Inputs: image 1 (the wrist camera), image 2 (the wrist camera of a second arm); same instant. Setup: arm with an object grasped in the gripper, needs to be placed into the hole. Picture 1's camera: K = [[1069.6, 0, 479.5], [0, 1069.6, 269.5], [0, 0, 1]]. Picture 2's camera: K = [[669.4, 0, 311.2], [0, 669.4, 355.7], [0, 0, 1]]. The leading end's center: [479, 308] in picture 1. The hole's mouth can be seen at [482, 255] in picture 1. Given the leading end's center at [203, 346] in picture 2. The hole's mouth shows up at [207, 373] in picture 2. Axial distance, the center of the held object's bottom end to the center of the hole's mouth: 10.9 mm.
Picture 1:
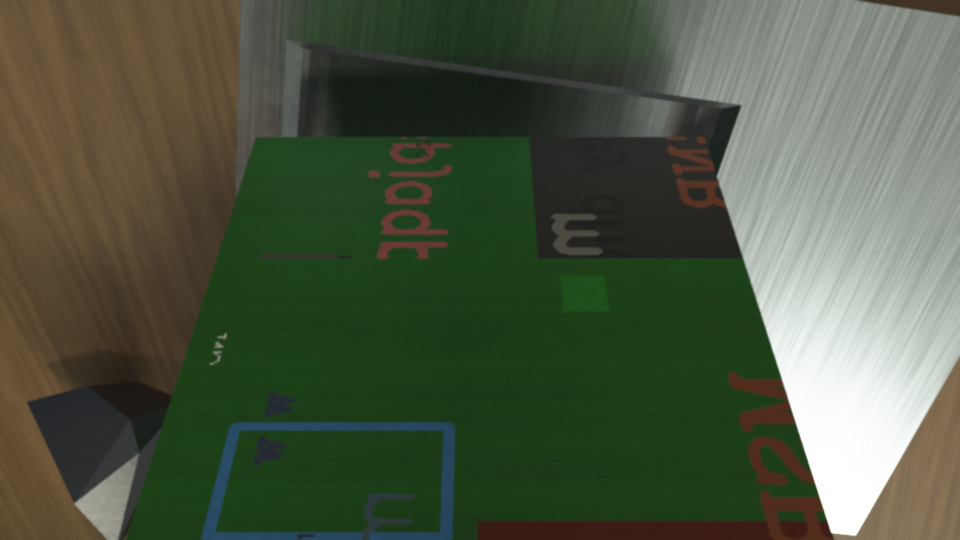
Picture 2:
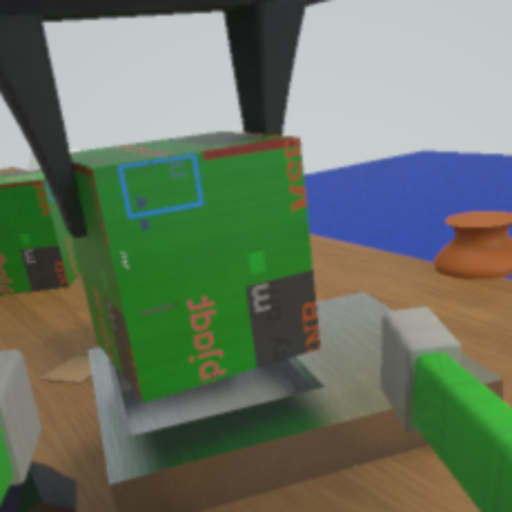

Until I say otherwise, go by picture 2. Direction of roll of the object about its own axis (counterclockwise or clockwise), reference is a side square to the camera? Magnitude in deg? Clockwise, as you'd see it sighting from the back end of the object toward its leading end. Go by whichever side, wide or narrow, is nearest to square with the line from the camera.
Counterclockwise, 17 deg

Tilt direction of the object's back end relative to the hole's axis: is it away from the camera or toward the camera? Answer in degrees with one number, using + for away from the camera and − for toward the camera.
0

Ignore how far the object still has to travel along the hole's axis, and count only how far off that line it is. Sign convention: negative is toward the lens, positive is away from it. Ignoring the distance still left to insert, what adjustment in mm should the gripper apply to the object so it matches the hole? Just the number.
1.7

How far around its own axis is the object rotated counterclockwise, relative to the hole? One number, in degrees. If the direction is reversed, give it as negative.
9

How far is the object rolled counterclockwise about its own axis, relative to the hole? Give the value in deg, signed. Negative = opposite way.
9

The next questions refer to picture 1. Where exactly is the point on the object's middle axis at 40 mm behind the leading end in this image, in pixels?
[479, 519]

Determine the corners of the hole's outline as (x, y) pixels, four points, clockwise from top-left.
[300, 55], [724, 115], [623, 411], [281, 372]

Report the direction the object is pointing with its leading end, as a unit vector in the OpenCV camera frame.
[0.00, -0.61, 0.79]

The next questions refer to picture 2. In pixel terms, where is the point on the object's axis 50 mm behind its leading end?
[178, 201]

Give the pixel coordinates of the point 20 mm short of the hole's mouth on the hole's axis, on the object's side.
[198, 320]

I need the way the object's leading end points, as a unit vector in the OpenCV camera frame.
[0.09, 0.91, 0.39]

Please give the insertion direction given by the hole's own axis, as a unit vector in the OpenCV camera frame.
[0.09, 0.91, 0.39]

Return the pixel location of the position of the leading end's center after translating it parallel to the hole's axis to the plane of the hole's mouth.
[208, 375]

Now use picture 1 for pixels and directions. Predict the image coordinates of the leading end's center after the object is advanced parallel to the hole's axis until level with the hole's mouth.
[479, 264]
